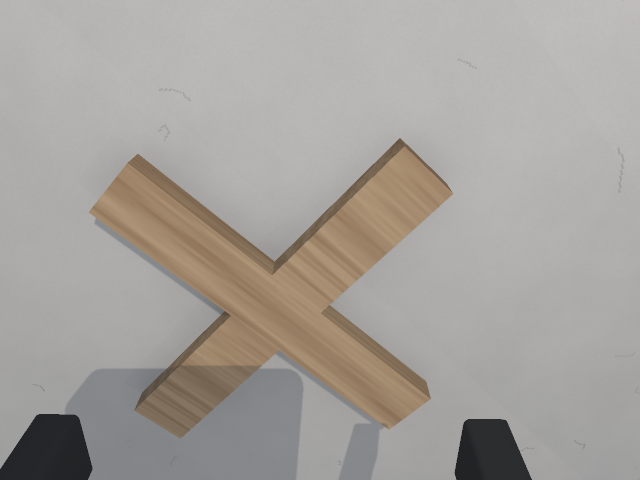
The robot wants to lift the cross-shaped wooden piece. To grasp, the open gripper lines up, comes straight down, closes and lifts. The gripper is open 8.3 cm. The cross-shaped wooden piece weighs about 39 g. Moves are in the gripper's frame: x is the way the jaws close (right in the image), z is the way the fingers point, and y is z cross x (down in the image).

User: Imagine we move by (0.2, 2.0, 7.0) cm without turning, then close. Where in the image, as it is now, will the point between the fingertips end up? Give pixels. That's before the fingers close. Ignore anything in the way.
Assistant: (296, 331)

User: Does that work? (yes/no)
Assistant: no
